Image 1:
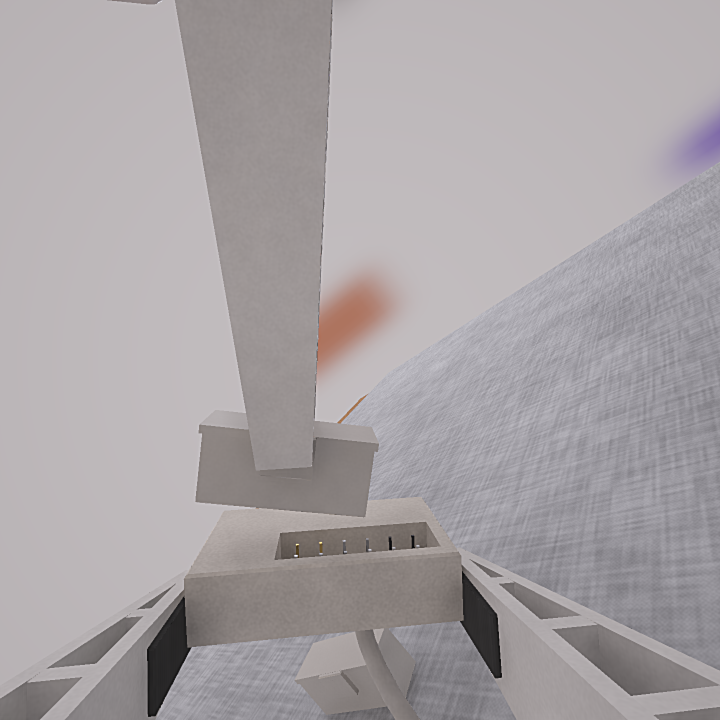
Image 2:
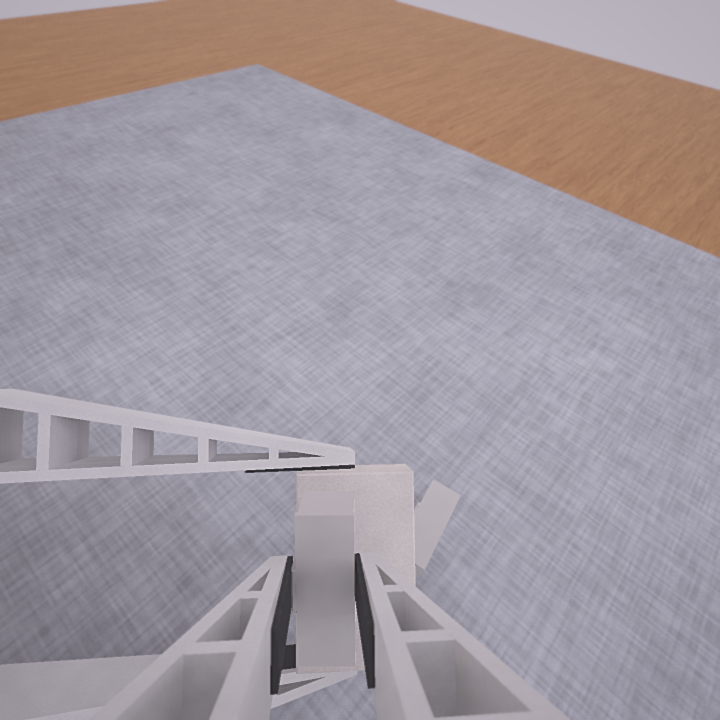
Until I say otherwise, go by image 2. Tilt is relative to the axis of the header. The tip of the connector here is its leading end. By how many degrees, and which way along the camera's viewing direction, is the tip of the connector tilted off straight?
10° toward the camera
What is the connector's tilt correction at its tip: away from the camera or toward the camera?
The tip needs 10° away from the camera.
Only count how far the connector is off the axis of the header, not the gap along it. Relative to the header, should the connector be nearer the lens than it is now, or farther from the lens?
Farther
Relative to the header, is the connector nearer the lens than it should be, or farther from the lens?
Nearer
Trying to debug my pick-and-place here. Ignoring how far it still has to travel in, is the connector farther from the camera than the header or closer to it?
Closer
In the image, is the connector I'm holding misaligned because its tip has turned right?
Yes
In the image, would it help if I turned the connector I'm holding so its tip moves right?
No
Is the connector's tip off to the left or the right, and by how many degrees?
The right, 4°
